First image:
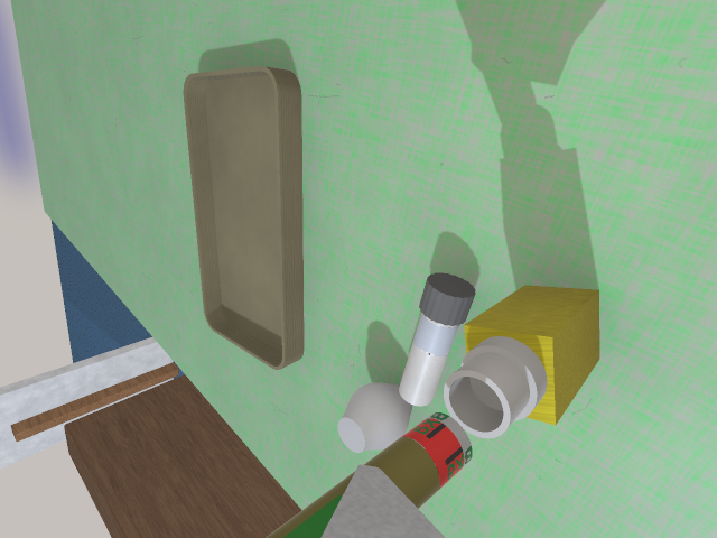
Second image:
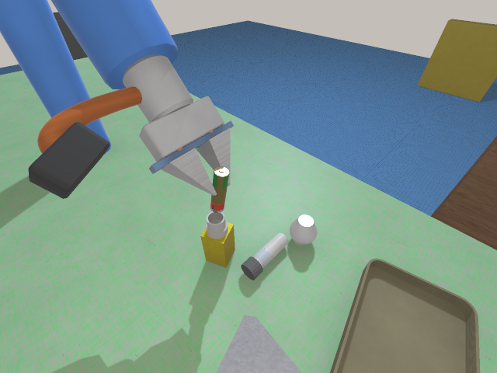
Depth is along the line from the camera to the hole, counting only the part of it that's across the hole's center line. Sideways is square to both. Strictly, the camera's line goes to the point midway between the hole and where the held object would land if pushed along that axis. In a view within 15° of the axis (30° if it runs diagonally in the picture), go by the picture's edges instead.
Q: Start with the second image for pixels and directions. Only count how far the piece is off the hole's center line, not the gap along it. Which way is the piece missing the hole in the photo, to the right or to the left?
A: It's missing it to the right.
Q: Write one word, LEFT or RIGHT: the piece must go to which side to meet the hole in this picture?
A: LEFT
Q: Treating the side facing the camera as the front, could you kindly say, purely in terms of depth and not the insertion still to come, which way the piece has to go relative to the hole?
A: Toward the front
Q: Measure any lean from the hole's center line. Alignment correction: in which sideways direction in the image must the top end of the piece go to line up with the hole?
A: Left
